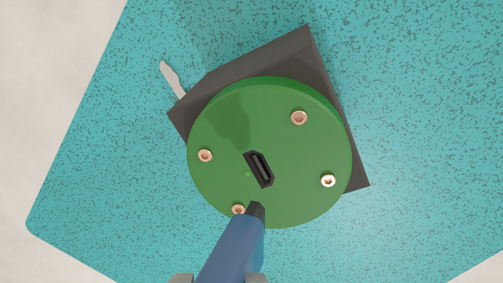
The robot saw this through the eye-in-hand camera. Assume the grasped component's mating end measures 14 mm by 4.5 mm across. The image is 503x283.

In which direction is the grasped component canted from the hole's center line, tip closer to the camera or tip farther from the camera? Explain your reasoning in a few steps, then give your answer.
If it were straight, the grasped component would be seen about 41° from end-on
It's seen about 45° from end-on
Its back end leans 45 - 41 = 4° farther from the camera, so its tip points closer to the camera
So: Closer
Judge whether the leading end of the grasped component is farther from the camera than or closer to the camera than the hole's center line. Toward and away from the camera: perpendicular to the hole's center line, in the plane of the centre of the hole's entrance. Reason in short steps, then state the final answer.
Tip at (258, 219), hole at (260, 168)
Gap along the axis ≈ 22.4 mm
Pushed straight in, it lands at (265, 179)
Its miss has a component of 9.4 px farther from the camera
Scale that way ≈ 2.28 px/mm
Offset = 9.4 / 2.28 = 4.1 mm
So: Farther
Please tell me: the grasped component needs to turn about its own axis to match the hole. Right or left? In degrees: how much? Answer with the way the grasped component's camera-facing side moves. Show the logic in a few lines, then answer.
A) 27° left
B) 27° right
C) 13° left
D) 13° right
Across its tip, its midline runs from (251, 217) to (265, 220)
Matched to the hole, that would run from (252, 220) to (264, 218)
So it's rolled about 27° right
So: A
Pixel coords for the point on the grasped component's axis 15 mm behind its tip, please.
(241, 255)
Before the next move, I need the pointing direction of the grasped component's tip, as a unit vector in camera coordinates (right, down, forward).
[0.33, -0.44, 0.83]
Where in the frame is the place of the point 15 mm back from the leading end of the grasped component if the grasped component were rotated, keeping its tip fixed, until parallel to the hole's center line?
(251, 256)
